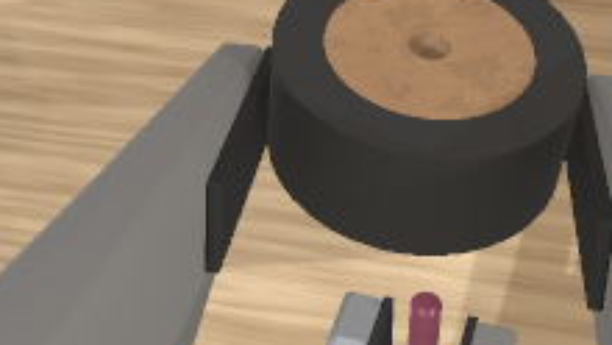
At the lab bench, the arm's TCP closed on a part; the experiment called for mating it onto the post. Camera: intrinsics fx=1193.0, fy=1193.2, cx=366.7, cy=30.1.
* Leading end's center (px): [413, 145]
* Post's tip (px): [426, 300]
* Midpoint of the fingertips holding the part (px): [421, 95]
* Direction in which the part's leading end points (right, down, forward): [-0.09, 0.77, 0.63]
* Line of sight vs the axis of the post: 41°
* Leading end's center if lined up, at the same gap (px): [438, 148]
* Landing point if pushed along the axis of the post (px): [403, 297]
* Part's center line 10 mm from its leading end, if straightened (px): [417, 81]
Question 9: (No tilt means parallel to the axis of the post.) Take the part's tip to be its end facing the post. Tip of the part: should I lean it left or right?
Right.
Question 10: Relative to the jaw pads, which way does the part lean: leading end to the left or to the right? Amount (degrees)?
4° left
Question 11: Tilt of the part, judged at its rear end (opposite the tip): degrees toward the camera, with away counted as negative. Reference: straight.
2°
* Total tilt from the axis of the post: 5°
